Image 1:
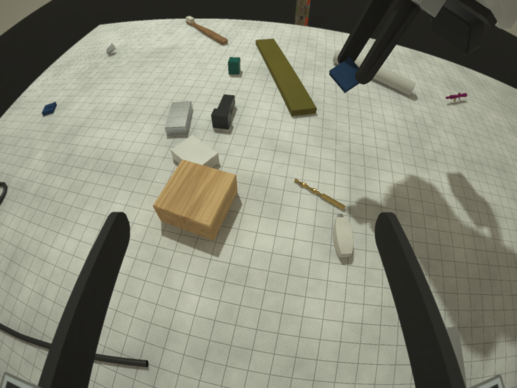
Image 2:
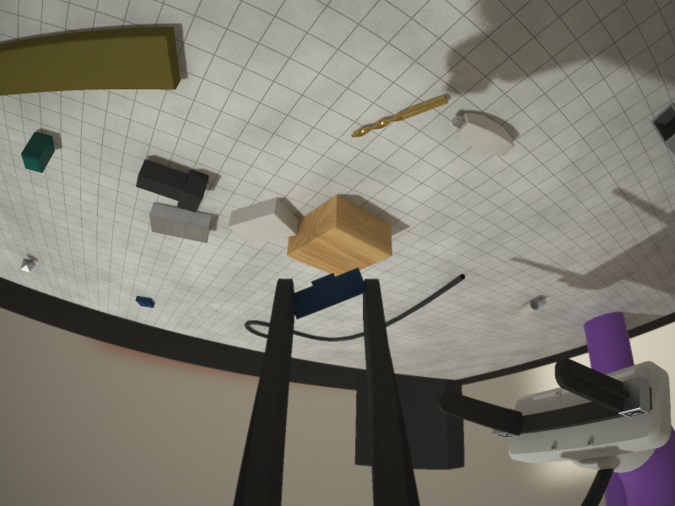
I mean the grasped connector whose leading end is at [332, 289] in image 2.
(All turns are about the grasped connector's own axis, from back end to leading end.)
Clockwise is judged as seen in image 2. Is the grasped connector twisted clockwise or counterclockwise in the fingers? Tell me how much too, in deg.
Counterclockwise, 22.0°
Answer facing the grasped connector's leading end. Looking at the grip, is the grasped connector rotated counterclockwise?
No
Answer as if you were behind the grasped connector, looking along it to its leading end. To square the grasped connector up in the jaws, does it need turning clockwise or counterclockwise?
Clockwise
